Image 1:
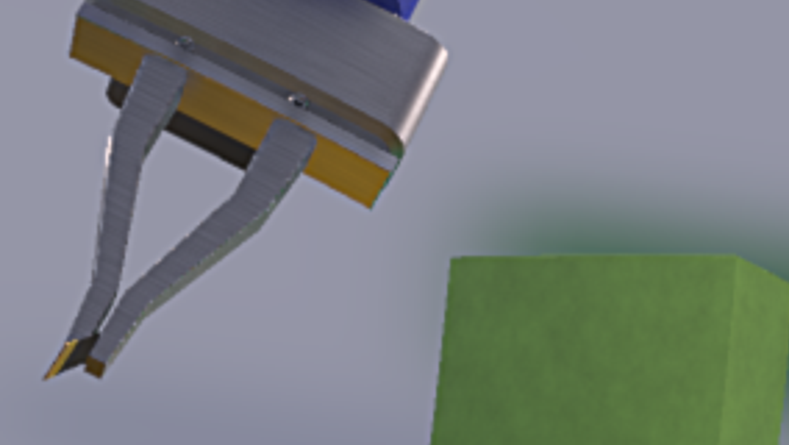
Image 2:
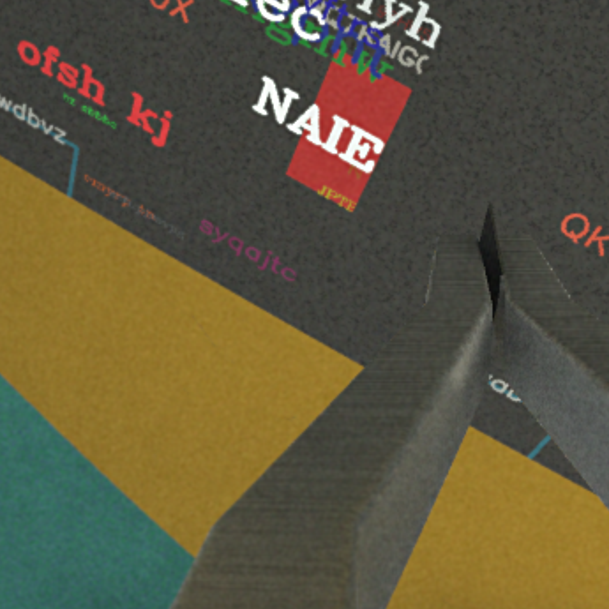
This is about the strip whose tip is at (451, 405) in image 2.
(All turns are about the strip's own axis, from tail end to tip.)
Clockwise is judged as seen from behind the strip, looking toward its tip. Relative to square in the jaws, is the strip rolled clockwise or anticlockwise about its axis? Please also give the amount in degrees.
anticlockwise, 6 degrees

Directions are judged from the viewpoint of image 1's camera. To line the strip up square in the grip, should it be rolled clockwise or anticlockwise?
anticlockwise

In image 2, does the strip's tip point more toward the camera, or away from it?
away
